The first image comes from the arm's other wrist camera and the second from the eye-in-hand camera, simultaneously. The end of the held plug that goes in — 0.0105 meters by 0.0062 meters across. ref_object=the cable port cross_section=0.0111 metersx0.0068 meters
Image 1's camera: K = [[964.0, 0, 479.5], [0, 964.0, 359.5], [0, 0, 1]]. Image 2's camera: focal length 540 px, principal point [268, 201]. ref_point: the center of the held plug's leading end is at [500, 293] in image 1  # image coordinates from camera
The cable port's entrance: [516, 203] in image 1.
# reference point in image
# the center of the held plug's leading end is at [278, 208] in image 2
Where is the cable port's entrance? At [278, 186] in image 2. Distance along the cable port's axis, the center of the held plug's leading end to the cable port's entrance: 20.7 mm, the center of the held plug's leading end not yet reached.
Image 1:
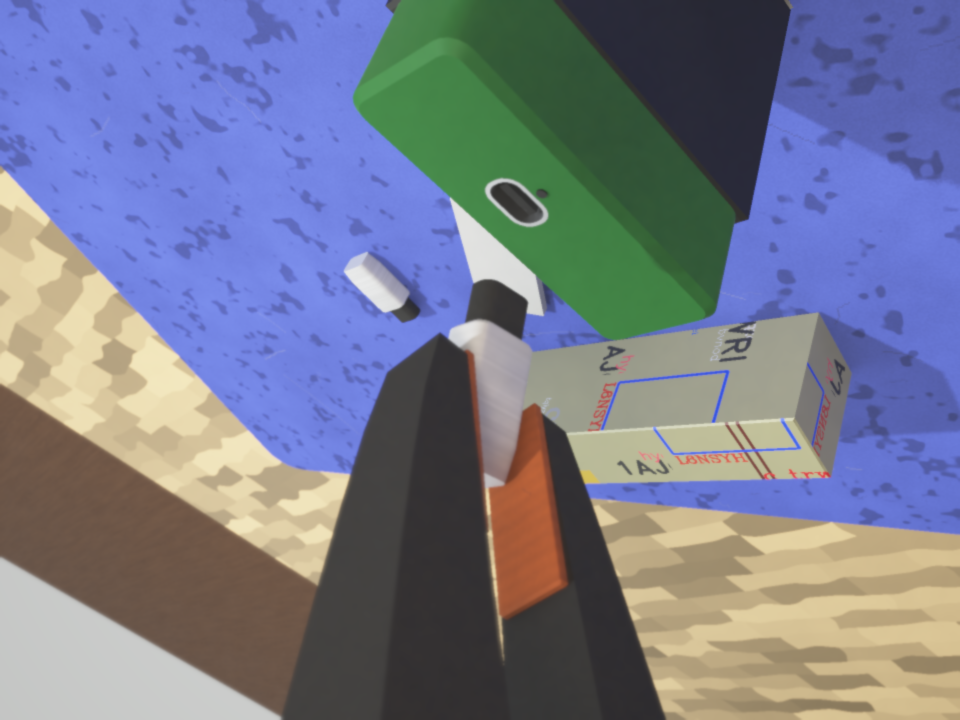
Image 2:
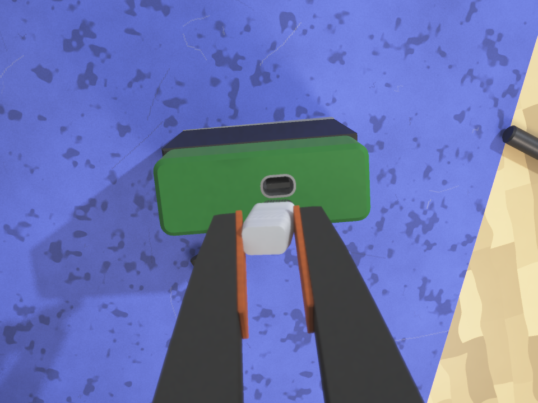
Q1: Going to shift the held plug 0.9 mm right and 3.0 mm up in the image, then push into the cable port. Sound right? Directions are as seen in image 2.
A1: No. Swing the held plug's rear end 9.0 degrees right, pivoting on its leading end. Then make that move, and slide it straight in.
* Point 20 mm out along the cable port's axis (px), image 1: [485, 290]
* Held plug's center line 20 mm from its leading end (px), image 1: [479, 402]
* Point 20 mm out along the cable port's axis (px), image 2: [280, 199]
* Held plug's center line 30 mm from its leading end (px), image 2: [265, 238]
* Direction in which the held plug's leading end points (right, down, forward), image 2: [0.13, -0.25, 0.96]
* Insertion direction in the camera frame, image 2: [-0.02, -0.24, 0.97]
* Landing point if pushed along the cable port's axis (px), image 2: [275, 194]
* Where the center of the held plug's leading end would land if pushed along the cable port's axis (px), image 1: [532, 201]
